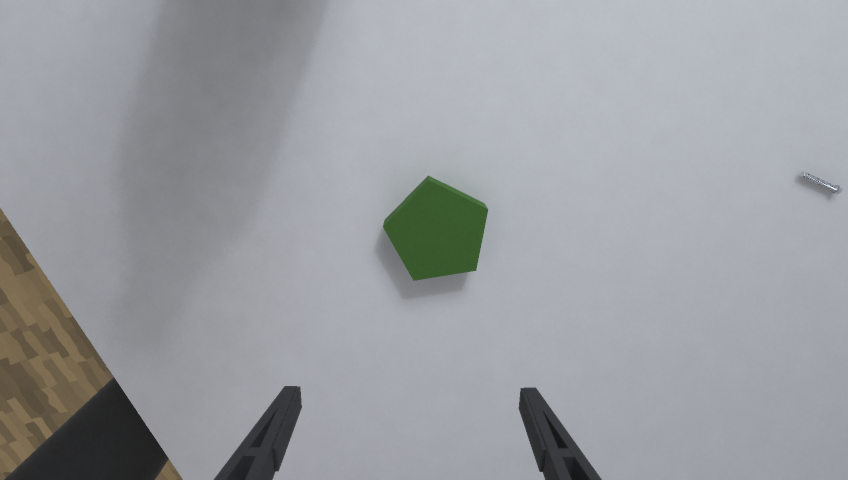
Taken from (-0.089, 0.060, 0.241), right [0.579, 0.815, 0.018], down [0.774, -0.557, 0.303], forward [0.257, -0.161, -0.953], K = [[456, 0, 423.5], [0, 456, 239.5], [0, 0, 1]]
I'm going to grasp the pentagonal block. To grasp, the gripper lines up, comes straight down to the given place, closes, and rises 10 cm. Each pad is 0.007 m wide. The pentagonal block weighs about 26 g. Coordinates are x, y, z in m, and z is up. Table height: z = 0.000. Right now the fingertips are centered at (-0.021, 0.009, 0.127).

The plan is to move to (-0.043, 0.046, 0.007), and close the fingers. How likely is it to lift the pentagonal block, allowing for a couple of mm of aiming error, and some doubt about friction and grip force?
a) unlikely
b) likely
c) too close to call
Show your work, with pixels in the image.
Open fingertips: (383, 186) and (507, 188)
Their height above the table: 0.007 m
Way in: clear.
The fingers overlap it by 0.007 m from their tips.
They only catch its edge, so the first finger pushes it aside.
Answer: a
